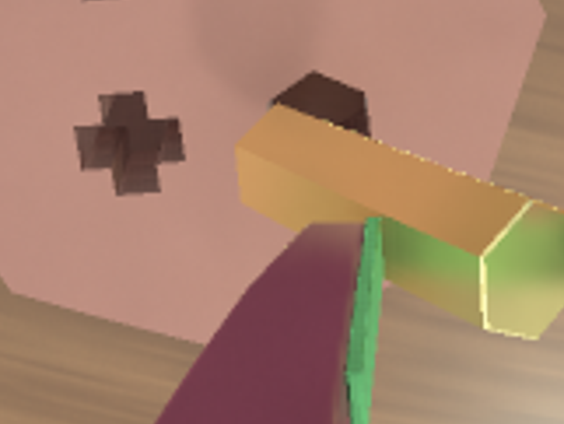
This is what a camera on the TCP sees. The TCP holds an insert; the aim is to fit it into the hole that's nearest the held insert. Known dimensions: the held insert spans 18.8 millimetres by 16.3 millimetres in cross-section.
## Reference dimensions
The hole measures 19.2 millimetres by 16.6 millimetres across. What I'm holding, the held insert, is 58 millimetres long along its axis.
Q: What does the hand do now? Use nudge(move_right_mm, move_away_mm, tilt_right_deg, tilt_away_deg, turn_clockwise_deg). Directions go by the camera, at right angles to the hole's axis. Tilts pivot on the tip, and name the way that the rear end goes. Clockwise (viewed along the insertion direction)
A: nudge(6.2, -1.3, -32, 5, -2)
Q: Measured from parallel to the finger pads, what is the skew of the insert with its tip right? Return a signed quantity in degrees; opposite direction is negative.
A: -39
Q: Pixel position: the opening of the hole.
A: [319, 125]
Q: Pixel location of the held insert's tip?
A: [281, 160]
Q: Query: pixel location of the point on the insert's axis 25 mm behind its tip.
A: [374, 202]
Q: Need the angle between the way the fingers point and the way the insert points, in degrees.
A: 39
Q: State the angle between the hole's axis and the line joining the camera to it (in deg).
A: 20
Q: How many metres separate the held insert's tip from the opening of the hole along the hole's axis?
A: 0.0120 m
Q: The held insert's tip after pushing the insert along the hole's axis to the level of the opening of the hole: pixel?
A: [282, 133]
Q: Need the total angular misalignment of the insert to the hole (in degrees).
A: 32
